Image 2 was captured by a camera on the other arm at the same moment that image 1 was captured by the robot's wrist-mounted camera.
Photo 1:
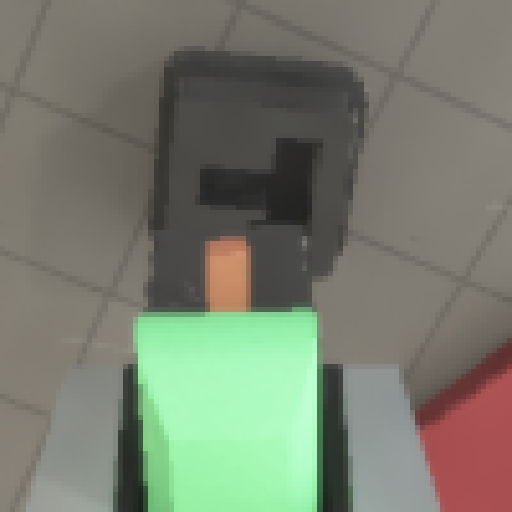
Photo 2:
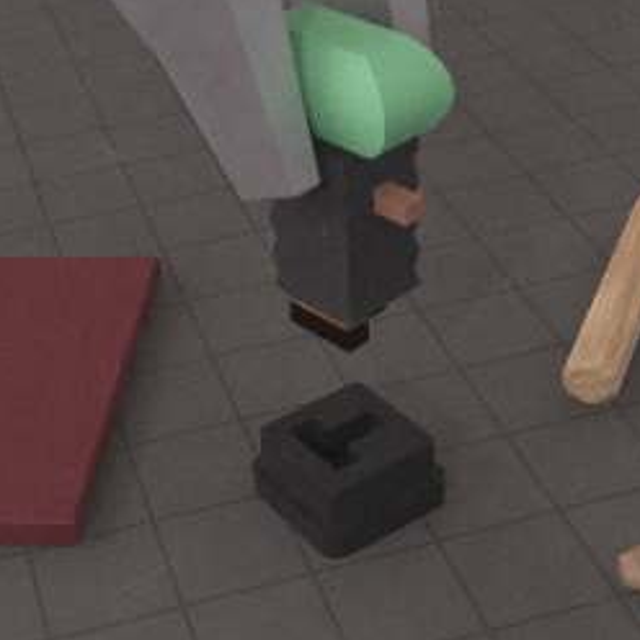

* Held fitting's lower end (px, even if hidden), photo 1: [231, 274]
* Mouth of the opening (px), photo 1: [256, 191]
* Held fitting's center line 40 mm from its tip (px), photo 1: [232, 455]
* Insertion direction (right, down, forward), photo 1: [0.00, -0.50, 0.87]
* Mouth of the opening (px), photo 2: [345, 433]
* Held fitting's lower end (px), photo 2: [348, 321]
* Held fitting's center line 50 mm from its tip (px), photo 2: [336, 58]
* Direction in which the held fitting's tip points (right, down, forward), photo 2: [0.07, 0.79, 0.60]
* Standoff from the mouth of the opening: 22.7 mm
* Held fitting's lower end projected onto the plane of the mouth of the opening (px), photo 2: [353, 421]
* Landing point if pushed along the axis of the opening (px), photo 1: [231, 202]
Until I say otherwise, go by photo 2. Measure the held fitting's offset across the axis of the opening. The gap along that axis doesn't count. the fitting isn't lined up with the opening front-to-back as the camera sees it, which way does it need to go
forward, toward the camera
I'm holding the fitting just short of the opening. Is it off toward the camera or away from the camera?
It's off away from the camera.
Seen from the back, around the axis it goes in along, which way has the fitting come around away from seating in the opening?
Counterclockwise
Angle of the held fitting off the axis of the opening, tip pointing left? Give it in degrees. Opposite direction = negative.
0
